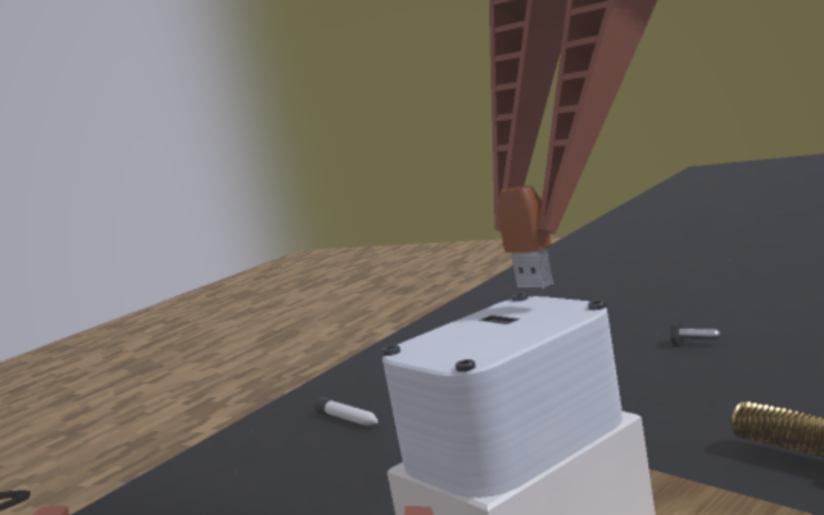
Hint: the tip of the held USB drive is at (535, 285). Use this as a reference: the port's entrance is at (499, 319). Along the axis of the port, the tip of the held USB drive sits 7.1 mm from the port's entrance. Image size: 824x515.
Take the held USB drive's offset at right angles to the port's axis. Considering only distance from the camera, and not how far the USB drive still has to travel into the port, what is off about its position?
It is too far from the camera
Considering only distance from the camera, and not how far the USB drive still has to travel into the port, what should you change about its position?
Move it closer to the camera
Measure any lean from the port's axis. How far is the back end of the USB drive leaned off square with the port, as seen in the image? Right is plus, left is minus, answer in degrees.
-2°
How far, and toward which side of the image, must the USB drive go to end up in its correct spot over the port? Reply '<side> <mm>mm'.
left 13.1mm
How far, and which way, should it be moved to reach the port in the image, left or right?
13.1 mm left
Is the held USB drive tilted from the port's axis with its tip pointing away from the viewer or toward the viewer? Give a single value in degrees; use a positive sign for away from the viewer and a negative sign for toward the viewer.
-2
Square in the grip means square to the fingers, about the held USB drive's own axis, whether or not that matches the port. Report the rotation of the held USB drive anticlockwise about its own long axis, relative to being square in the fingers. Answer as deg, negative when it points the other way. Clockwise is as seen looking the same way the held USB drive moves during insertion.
0
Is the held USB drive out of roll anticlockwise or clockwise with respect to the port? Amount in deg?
Anticlockwise, 2°
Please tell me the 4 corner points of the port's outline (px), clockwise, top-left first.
(479, 320), (491, 315), (519, 319), (507, 324)
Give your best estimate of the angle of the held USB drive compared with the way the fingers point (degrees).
30°
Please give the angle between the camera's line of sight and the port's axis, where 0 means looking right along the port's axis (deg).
74°
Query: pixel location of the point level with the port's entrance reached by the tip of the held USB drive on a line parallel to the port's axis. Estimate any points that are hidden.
(538, 306)
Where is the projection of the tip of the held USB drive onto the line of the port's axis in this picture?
(495, 298)
